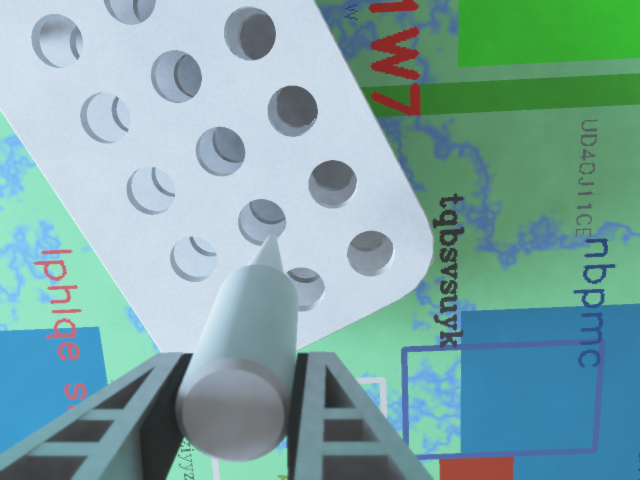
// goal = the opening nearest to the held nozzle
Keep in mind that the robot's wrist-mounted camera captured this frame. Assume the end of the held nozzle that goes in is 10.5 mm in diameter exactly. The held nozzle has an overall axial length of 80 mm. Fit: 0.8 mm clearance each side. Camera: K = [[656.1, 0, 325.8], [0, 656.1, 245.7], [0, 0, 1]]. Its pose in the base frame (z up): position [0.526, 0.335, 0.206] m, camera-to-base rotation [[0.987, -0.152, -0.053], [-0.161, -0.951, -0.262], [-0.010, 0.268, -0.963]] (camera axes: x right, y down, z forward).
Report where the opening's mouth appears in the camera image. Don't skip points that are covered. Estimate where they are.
(262, 222)
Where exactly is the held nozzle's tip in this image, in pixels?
(272, 238)
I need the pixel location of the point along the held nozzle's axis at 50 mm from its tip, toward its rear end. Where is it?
(254, 318)
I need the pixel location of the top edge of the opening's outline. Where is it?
(261, 198)
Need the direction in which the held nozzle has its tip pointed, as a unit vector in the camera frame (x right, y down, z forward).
[-0.02, -0.27, 0.96]
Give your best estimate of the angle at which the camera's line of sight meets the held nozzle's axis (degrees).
15°
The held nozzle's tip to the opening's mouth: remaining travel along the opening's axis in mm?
Unclear from nearly end-on: about 8 to 25 mm. A look from the side would help.
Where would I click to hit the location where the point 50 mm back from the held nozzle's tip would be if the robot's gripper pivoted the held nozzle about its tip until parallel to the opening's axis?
(244, 318)
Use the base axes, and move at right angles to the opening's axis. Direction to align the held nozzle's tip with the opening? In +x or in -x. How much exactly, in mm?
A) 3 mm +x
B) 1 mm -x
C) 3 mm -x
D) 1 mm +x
C
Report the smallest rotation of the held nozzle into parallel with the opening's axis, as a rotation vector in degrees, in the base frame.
[0, -2, 0]
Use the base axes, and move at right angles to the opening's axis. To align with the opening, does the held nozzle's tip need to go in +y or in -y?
+y
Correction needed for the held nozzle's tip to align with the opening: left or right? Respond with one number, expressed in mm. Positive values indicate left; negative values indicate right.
4
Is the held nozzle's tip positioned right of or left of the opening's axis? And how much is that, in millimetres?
right, 4 mm
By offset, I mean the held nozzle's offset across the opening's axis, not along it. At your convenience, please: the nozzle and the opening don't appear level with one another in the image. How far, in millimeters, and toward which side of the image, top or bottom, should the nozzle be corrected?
Toward the top, 1 mm
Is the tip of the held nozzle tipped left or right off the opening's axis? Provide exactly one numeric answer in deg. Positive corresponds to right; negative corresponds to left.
-2
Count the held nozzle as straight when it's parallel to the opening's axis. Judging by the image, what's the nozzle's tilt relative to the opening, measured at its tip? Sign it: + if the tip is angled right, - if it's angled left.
-2°
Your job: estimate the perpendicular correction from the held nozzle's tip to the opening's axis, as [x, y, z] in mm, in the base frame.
[-3.3, 1.7, 0.0]
